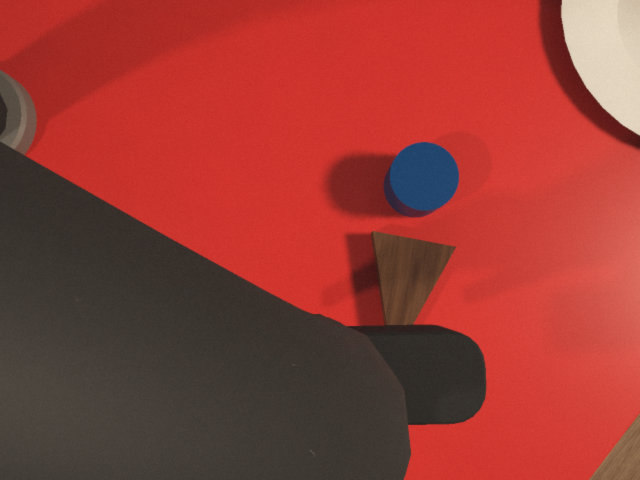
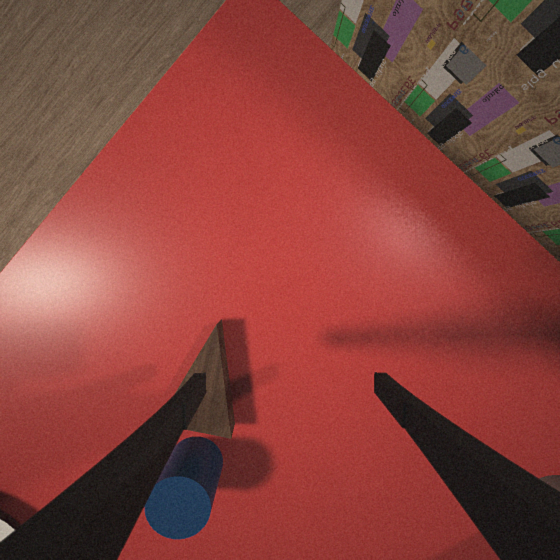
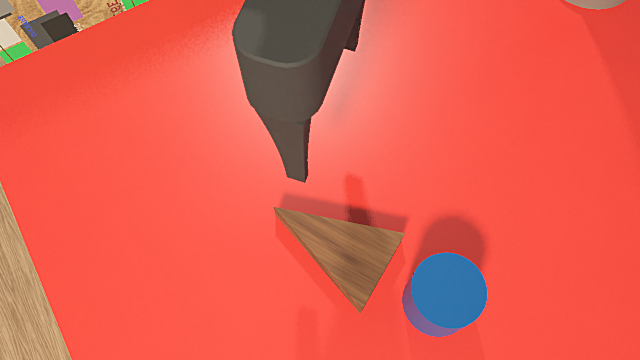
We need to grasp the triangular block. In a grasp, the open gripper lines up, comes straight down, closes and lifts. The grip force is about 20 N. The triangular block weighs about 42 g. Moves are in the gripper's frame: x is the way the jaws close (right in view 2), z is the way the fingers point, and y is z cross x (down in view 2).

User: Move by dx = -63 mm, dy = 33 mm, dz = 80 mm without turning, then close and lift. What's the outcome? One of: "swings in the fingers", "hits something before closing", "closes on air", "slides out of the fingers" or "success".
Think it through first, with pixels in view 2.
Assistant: Open fingertips: (161, 378) and (272, 377)
Their height above the table: 7 mm
Way in: clear.
The fingers overlap it by 14 mm from their tips.
Width at the pads: 41 mm
Once gripped, the pads press on it about 20° from head-on.
Weight: about 42 g
Center of mass: (204, 390), 10 mm horizontally from the middle of where it's gripped
The pads can hold that.
Answer: success
